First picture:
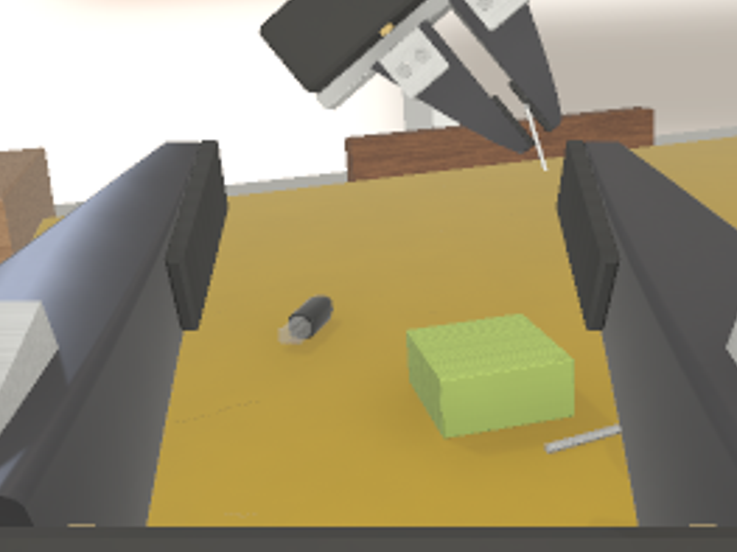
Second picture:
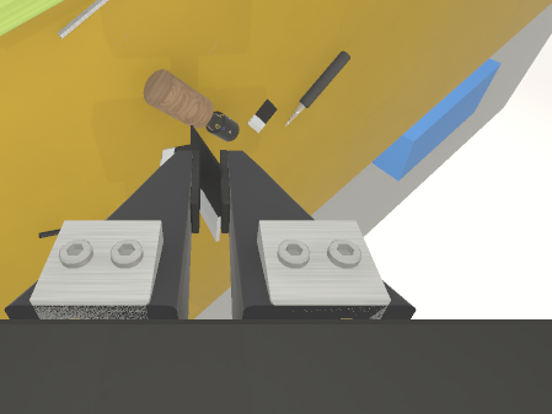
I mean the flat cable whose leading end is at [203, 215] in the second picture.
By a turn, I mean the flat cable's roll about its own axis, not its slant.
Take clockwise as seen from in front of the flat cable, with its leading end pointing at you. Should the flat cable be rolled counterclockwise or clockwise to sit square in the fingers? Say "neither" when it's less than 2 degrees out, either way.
counterclockwise

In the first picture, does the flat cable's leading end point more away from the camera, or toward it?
toward

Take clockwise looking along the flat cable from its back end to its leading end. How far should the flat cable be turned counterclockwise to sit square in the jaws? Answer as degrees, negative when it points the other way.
-22

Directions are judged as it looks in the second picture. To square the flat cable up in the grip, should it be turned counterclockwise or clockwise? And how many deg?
22 degrees clockwise

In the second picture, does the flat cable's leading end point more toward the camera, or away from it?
away
